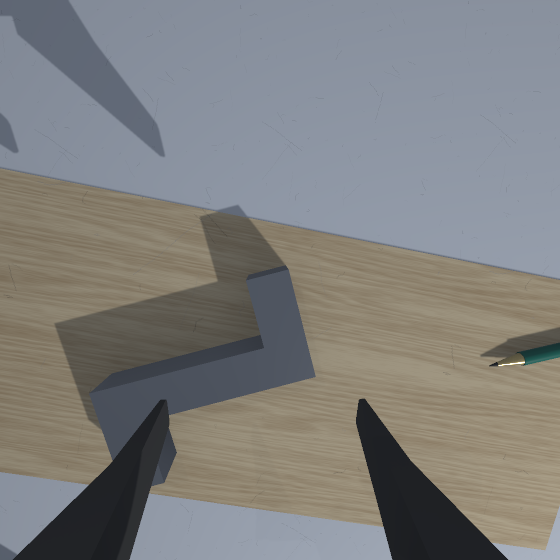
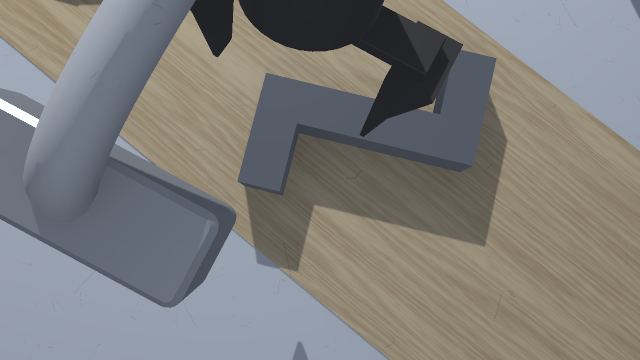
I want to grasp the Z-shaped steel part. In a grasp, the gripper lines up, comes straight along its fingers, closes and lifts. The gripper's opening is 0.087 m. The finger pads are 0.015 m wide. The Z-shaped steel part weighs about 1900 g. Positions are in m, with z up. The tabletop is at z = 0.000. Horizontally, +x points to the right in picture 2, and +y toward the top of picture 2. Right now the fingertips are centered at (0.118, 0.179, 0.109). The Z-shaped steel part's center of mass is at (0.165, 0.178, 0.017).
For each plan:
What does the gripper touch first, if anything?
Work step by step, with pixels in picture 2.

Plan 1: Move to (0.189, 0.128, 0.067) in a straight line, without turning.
Path of the gripper's tip: (294, 86) to (414, 186)
Height above the table: 0.109 m to 0.067 m
Nothing is in the way.
Answer: Nothing
